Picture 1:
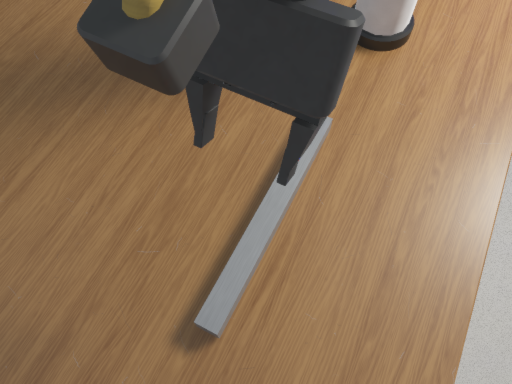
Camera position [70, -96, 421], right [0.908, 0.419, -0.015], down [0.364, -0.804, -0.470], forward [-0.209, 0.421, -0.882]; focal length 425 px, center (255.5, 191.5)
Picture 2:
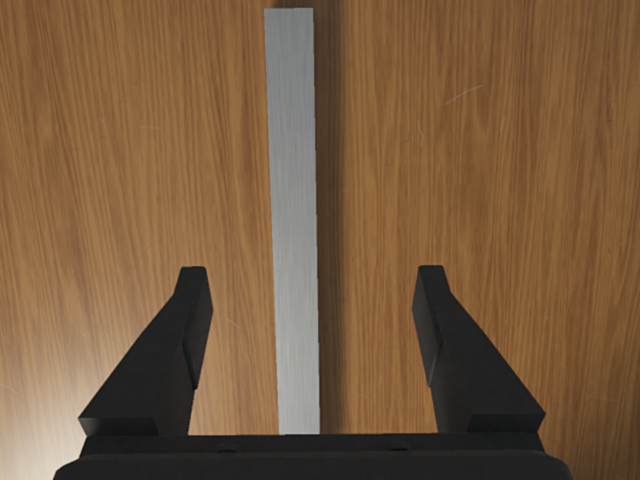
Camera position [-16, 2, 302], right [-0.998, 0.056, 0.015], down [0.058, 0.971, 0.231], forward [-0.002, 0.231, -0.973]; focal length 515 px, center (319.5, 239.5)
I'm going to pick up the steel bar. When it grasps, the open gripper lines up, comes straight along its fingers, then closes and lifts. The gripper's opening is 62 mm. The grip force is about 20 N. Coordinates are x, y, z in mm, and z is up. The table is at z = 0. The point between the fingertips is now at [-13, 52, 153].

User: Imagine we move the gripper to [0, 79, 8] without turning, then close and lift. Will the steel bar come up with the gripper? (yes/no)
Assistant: yes

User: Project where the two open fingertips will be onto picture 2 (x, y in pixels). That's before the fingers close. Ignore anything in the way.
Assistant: [239, 253] and [344, 252]

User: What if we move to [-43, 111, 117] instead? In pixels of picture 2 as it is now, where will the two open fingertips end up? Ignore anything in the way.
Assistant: [316, 393] and [471, 392]

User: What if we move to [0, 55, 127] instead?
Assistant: [186, 273] and [362, 272]
